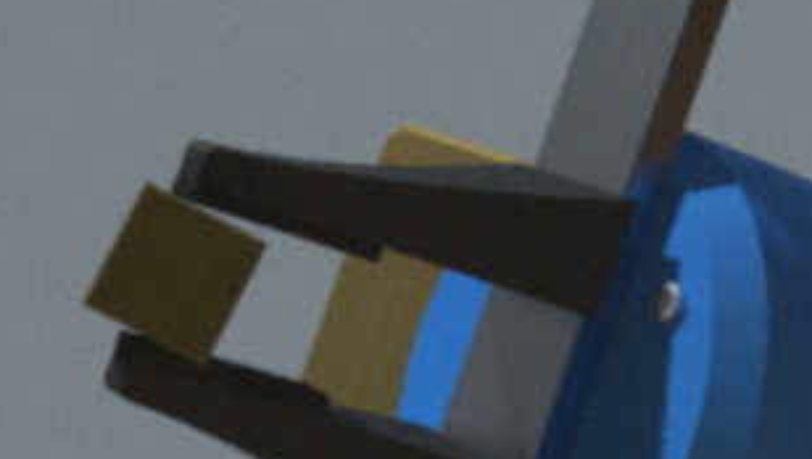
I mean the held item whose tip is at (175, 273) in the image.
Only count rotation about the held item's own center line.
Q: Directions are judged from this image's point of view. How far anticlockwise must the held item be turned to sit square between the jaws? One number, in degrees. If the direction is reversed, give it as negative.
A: +8
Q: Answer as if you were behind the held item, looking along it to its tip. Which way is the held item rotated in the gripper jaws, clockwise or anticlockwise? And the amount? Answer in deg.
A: 8° anticlockwise
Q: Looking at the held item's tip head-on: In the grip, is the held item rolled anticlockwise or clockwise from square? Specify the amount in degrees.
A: 8° clockwise
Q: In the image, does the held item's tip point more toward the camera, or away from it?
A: Toward
